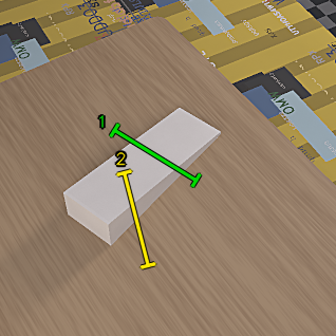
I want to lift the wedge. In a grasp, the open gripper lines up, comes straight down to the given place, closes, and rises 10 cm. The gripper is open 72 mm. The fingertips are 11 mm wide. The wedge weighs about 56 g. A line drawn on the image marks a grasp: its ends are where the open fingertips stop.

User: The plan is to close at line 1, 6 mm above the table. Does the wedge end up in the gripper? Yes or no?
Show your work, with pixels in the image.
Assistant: Open fingertips: (114, 130) and (196, 180)
Way in: clear.
The fingers overlap it by 7 mm from their tips.
Width at the pads: 37 mm
Once gripped, the pads press on it head-on.
Weight: about 56 g
Center of mass: (132, 179), 26 mm horizontally from the middle of where it's gripped
The pads can hold that.
Answer: Yes
